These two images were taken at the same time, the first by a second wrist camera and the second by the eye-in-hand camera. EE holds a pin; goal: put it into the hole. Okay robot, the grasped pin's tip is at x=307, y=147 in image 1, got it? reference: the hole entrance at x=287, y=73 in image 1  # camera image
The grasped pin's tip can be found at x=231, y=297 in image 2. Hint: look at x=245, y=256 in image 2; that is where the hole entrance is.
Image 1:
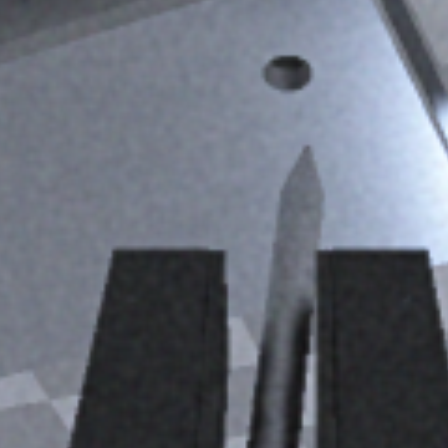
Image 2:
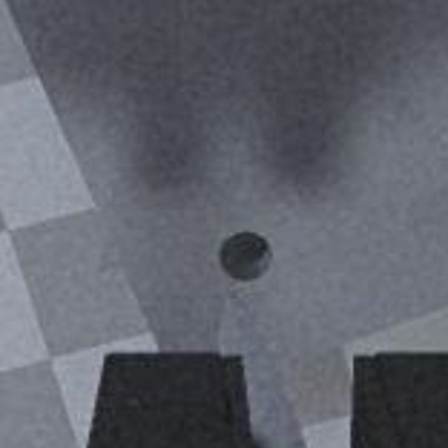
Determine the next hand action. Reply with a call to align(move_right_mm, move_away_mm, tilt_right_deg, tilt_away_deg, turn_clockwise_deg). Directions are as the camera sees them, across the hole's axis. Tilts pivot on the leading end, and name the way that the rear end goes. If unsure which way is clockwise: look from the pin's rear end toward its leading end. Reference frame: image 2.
align(1.8, 1.2, -5, -2, 0)
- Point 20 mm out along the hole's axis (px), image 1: x=286, y=229
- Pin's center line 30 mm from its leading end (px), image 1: x=275, y=425
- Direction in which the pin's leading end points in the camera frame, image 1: [0.09, -0.56, 0.82]
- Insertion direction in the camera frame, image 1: [0.00, -0.58, 0.82]
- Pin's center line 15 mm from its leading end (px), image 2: x=264, y=409
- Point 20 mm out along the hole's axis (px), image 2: x=267, y=383
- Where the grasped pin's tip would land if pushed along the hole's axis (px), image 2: x=225, y=247
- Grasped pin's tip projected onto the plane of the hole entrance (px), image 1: x=307, y=80
